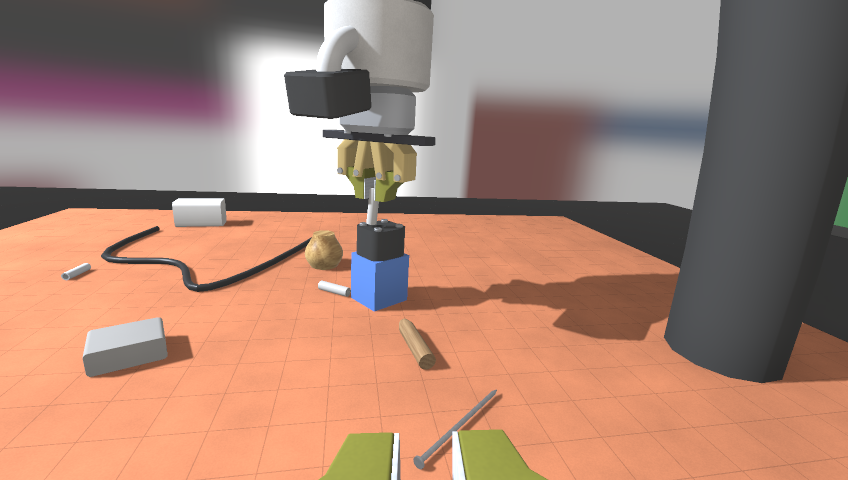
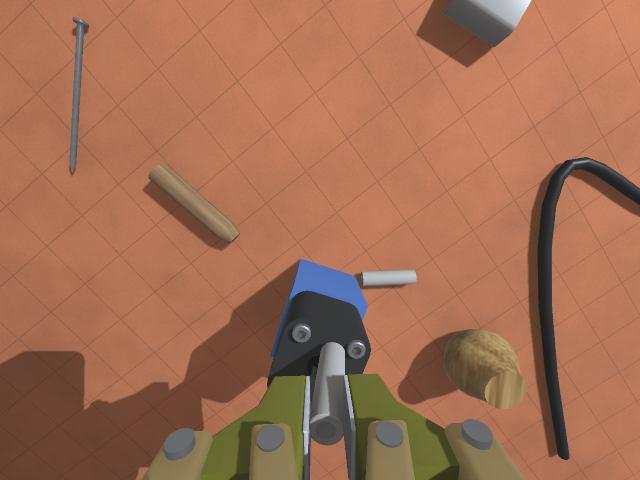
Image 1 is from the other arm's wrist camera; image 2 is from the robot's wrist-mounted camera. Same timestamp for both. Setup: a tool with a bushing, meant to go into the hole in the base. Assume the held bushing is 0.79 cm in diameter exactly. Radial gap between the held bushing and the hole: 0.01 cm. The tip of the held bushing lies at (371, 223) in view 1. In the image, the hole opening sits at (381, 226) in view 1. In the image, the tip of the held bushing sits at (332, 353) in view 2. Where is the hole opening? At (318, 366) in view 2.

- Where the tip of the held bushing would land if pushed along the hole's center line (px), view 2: (332, 348)
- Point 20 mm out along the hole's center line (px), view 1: (381, 201)
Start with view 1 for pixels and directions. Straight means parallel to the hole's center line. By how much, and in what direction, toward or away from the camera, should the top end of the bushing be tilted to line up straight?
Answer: 4° away from the camera
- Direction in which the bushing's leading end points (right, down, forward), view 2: [0.08, -0.17, 0.98]
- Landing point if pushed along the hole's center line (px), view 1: (371, 226)
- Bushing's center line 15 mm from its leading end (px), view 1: (373, 204)
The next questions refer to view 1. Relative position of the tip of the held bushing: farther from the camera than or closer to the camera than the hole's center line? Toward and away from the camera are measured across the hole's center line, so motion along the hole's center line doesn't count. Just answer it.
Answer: Closer
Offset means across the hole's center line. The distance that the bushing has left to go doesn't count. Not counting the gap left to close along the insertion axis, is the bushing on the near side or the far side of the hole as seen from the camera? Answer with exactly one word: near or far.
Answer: near
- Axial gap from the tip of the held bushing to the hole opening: 2.8 mm
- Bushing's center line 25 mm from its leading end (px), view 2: (327, 416)
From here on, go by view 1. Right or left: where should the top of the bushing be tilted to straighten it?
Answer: left
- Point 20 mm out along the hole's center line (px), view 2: (318, 416)
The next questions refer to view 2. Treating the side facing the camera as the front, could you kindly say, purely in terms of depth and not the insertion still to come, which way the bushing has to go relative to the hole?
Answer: Toward the back
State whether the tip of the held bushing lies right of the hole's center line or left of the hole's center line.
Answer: Right
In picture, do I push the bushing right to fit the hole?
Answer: No
